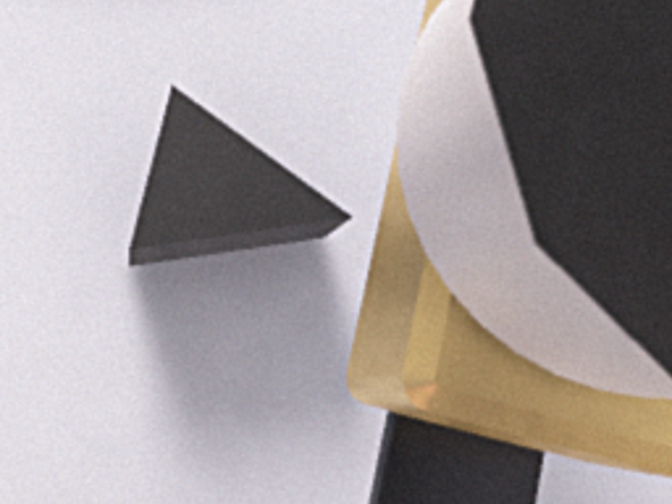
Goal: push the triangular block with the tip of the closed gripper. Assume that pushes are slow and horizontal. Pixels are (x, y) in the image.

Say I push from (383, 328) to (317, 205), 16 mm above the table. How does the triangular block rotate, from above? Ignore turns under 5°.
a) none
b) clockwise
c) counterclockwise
c

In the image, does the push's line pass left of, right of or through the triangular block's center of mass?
Right of it

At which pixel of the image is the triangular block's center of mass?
(211, 196)

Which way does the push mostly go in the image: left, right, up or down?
up
